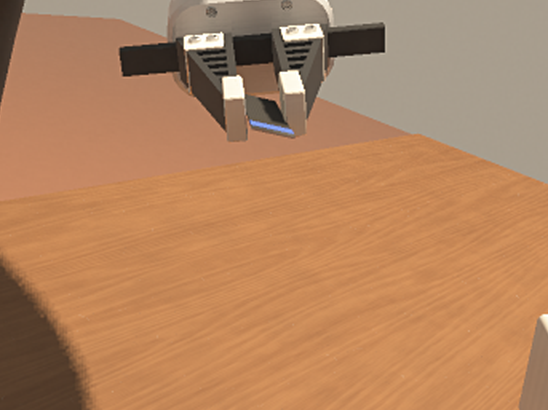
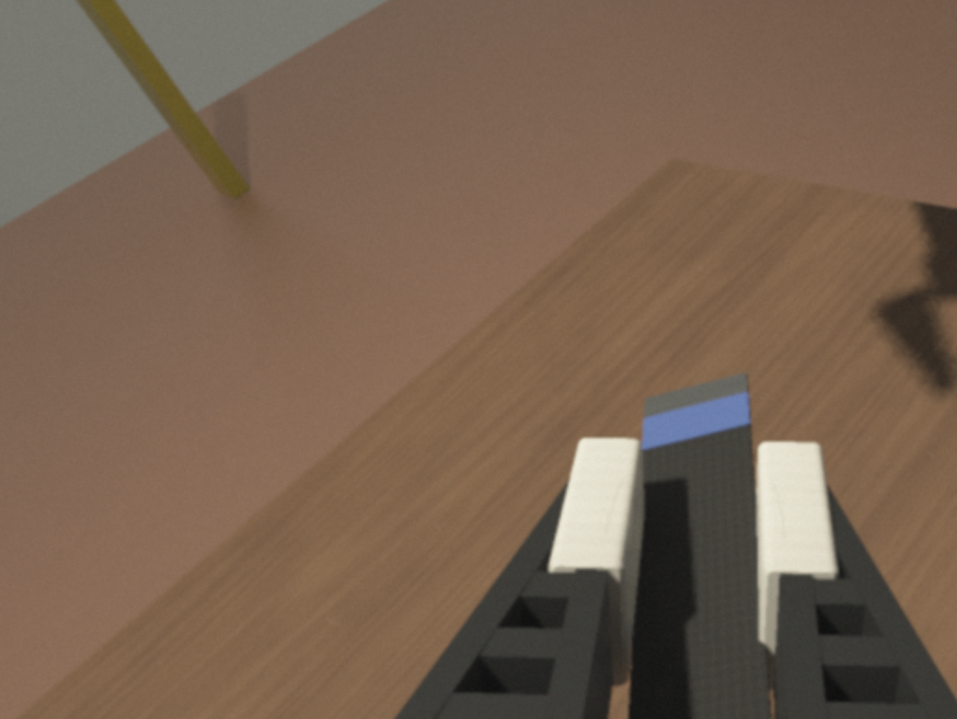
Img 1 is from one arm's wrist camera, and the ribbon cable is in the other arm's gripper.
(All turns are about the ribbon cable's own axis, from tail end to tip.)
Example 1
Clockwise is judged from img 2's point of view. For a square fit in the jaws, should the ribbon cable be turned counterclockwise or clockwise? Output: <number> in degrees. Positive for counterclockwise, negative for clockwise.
-18.9

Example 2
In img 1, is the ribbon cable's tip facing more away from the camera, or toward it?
Toward

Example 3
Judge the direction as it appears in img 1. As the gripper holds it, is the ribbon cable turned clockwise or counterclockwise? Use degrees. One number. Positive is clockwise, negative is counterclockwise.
18.9

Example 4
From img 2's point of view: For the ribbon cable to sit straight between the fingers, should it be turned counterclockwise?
No

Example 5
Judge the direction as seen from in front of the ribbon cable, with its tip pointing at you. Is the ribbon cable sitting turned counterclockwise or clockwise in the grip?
Clockwise
